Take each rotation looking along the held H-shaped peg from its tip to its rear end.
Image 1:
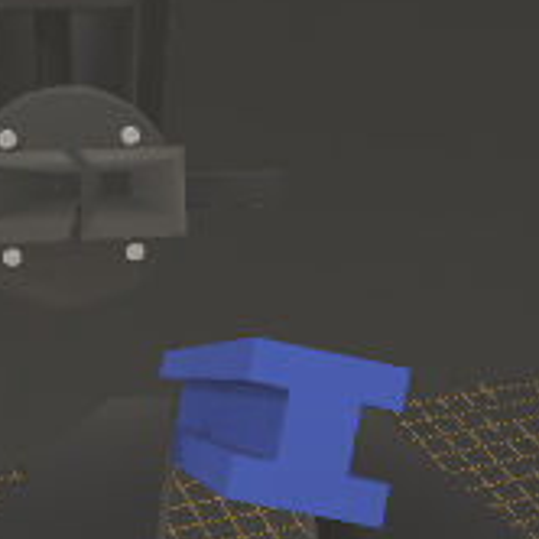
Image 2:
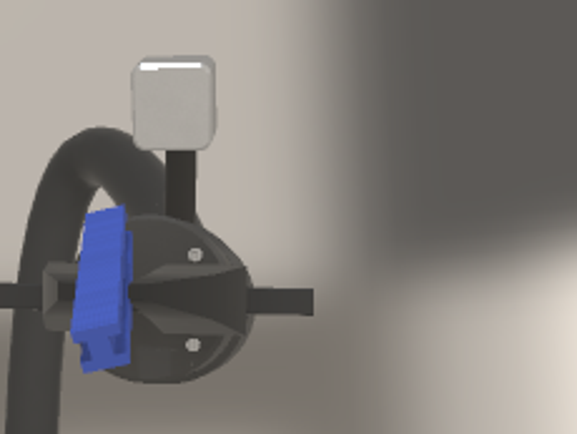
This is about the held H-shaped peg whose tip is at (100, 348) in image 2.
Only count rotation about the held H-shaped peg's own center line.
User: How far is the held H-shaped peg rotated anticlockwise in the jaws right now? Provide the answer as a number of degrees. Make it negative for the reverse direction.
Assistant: 11
